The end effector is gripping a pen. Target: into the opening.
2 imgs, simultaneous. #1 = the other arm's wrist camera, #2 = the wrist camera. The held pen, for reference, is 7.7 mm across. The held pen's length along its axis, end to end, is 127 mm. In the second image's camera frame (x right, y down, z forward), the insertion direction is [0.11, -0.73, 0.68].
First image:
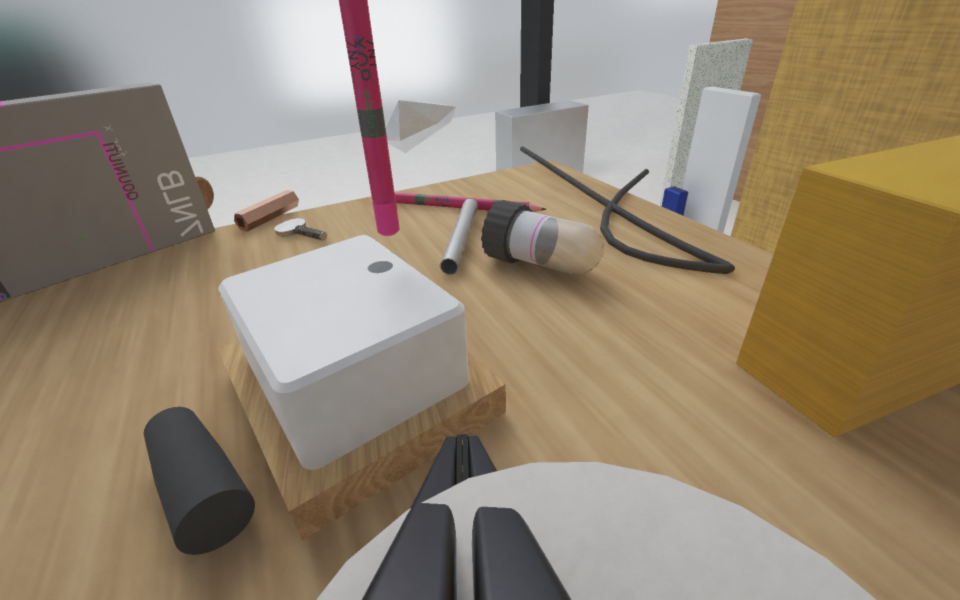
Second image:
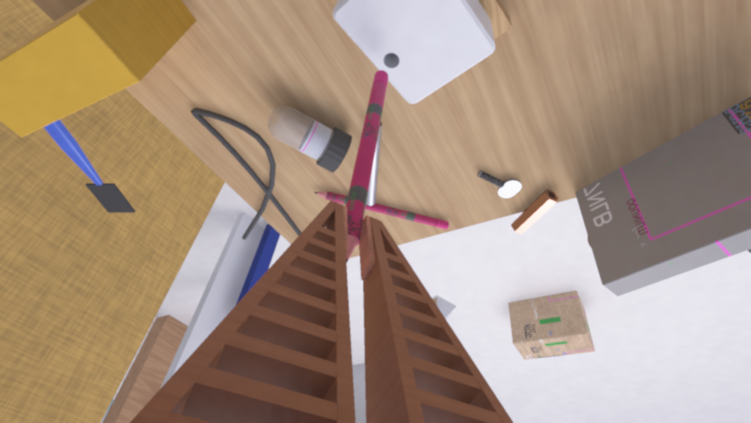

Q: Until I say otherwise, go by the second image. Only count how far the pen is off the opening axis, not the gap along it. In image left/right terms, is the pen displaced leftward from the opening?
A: Yes

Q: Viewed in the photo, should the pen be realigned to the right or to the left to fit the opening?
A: Right

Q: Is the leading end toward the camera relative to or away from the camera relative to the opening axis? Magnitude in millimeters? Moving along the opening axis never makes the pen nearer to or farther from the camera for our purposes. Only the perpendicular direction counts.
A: 3.3 mm away
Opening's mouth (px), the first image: x=380, y=266
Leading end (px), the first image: x=388, y=232
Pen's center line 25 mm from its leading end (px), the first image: x=377, y=160
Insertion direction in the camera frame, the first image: [0.05, 0.84, 0.53]
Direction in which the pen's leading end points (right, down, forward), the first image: [0.05, 0.84, 0.53]
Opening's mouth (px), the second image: x=391, y=60
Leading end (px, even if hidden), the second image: x=381, y=75
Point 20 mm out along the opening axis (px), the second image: x=388, y=79
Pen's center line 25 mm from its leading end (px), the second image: x=376, y=101
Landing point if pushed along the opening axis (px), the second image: x=383, y=64
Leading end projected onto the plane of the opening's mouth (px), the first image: x=393, y=263
